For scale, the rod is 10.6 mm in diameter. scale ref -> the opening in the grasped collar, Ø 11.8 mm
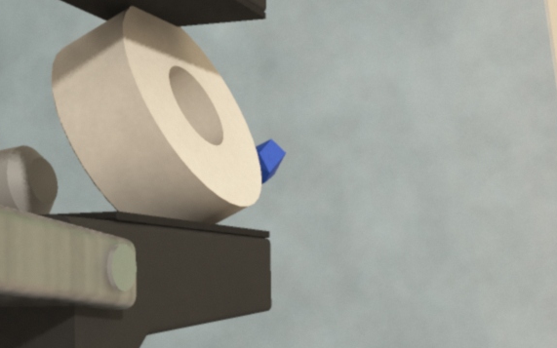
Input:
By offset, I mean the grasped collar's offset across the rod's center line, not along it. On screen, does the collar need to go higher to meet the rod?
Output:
No

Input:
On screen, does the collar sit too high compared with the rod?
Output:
Yes

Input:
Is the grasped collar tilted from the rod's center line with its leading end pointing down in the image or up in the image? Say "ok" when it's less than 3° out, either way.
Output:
down

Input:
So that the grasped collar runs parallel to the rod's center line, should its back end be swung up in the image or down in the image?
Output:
down
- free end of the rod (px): (43, 180)
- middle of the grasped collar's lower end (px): (127, 145)
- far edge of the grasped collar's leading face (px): (172, 138)
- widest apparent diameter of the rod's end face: 47 px
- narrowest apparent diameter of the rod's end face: 27 px
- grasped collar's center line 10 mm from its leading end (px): (188, 110)
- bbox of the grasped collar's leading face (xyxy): [50, 46, 195, 243]
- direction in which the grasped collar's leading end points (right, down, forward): [-0.87, 0.43, 0.24]
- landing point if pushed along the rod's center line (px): (40, 162)
